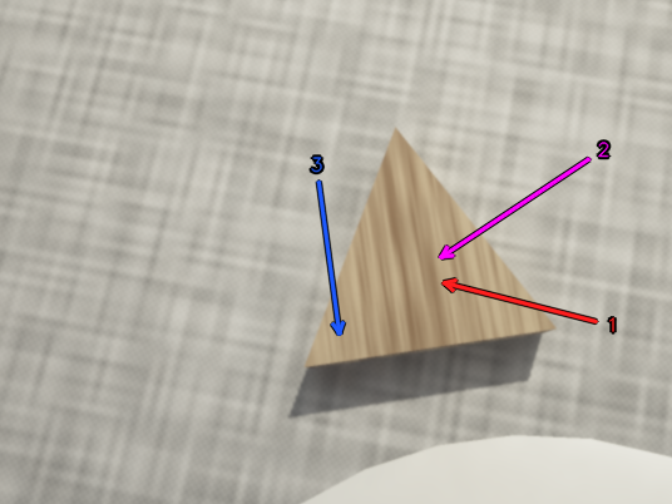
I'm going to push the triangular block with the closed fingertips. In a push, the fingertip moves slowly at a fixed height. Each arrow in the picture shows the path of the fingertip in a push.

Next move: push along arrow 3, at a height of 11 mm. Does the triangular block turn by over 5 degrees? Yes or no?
Yes
